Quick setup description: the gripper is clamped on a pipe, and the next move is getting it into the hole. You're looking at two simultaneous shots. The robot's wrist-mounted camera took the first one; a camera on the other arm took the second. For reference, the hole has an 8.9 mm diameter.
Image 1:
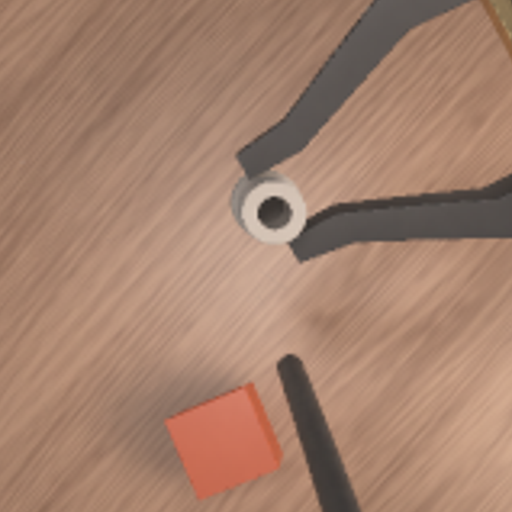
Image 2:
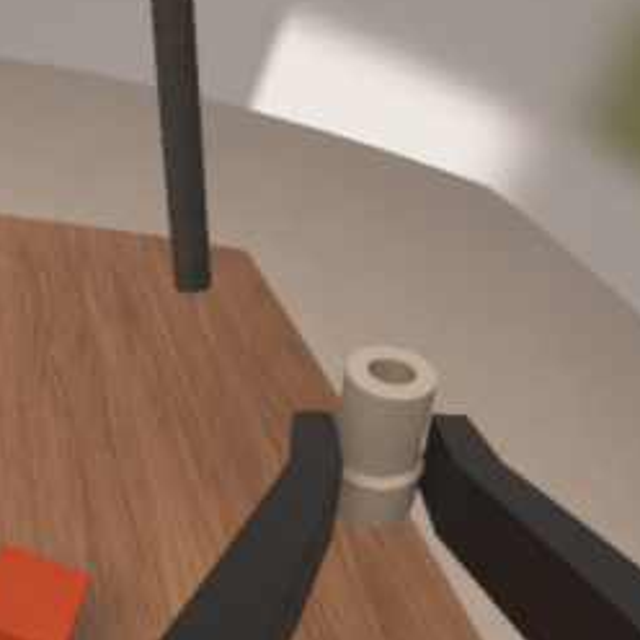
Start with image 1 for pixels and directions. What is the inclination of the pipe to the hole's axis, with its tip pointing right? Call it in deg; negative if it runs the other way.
-1
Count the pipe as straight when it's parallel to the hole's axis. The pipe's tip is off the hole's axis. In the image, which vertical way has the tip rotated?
Up
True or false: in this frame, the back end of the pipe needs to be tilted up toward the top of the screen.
True
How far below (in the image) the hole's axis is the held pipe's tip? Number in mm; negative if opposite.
40
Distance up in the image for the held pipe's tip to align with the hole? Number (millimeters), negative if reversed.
40
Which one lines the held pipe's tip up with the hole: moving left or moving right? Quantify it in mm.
Left, 5 mm
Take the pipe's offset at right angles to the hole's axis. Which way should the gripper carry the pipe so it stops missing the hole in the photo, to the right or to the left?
It should carry it to the left.
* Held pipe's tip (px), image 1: [290, 367]
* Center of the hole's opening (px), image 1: [274, 213]
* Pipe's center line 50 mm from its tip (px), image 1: [320, 451]
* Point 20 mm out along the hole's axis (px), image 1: [282, 222]
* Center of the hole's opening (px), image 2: [392, 369]
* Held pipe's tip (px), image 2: [193, 285]
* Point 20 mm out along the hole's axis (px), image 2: [410, 269]
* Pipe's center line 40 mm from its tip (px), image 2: [177, 78]
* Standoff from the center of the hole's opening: 7 mm
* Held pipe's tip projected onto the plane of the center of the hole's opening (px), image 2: [193, 317]
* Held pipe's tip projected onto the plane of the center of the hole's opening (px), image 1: [287, 359]
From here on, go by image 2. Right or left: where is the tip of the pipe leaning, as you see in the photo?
right
